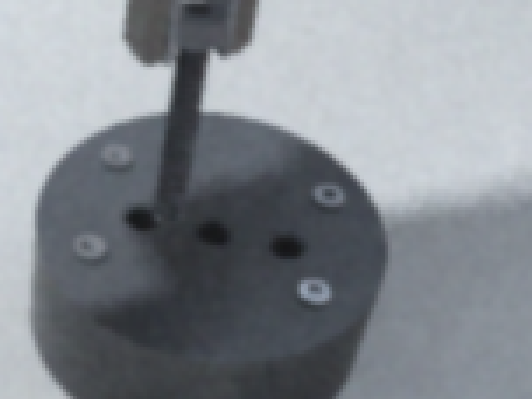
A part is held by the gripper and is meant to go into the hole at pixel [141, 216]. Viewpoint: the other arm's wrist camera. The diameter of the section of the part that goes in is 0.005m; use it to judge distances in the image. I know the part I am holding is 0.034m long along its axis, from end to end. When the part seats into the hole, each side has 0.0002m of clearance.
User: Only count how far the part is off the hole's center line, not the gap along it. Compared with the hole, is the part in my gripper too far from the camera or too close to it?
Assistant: It's too close to the camera.
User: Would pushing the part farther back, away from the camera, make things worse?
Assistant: No
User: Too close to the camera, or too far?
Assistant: Too close.
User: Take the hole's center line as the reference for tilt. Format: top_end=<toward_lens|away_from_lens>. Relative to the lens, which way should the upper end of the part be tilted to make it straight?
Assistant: top_end=toward_lens
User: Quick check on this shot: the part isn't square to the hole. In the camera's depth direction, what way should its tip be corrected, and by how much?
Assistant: Away from the camera, 10°
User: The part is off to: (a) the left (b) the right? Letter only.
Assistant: b
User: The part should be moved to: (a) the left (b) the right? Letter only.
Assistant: a
